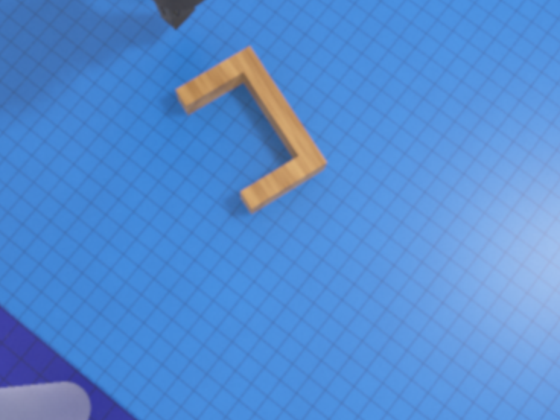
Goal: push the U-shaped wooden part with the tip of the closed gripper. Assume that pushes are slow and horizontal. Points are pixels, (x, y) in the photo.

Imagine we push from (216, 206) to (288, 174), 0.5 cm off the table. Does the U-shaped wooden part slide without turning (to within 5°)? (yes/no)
no

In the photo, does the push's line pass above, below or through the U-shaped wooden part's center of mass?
Below it

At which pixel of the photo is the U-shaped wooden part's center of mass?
(261, 123)

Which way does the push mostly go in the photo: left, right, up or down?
right
